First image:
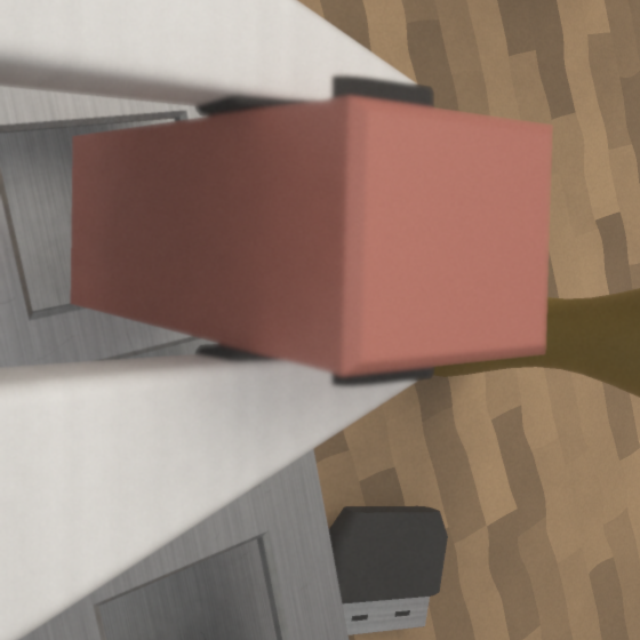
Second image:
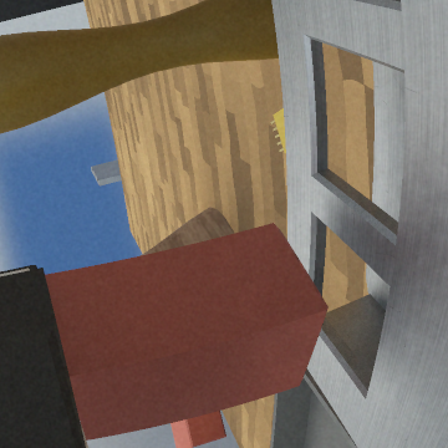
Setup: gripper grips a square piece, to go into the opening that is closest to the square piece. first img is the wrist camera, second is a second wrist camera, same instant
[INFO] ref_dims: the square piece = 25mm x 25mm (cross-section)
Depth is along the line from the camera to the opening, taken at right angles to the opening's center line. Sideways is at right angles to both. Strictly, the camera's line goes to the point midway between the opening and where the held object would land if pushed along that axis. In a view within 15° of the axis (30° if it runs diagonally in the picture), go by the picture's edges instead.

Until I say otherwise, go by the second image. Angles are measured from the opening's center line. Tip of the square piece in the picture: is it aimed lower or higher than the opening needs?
lower
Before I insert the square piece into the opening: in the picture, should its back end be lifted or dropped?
Dropped
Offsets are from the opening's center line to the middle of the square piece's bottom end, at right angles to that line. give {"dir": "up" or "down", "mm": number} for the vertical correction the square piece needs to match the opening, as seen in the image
{"dir": "down", "mm": 4.0}
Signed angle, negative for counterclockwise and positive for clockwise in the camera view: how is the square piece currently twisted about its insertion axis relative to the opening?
11°
